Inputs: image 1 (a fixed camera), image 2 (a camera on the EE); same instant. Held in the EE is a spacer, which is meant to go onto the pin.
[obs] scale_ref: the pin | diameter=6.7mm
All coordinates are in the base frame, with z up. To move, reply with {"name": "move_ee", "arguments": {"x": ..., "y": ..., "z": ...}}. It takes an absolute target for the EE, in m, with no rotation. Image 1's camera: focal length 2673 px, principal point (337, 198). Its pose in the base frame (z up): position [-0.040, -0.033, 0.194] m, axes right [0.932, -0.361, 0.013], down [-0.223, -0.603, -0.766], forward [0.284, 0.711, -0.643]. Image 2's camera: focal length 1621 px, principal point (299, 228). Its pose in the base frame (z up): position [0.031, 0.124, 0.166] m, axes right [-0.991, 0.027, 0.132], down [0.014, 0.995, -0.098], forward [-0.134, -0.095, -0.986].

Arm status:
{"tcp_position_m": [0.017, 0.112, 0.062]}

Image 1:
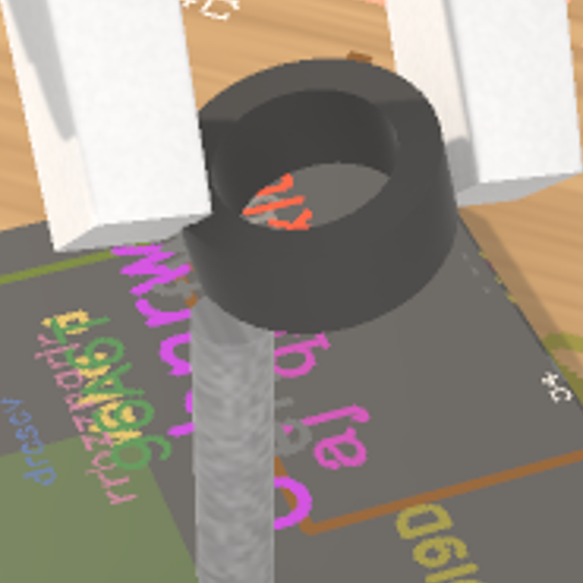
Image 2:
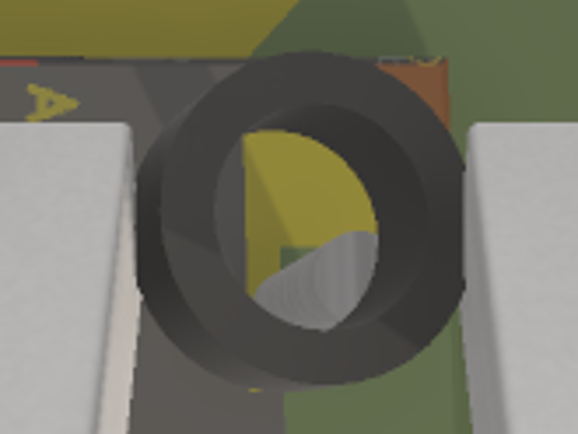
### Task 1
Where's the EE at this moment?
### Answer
[0.017, 0.112, 0.062]
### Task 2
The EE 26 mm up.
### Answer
{"name": "move_ee", "arguments": {"x": 0.017, "y": 0.112, "z": 0.088}}
